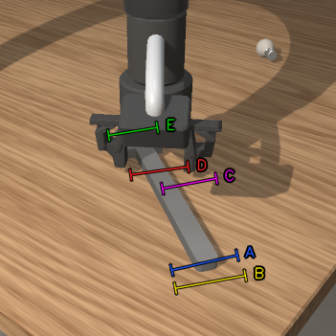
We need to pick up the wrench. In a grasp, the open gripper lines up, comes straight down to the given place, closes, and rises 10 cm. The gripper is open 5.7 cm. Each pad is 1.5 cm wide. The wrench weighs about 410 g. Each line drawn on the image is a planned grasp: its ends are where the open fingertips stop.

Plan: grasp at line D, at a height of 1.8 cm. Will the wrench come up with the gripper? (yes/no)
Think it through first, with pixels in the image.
Open fingertips: (130, 174) and (188, 166)
Way in: clear.
Between the pads: nothing. They close 0.7 cm short of it.
Answer: no
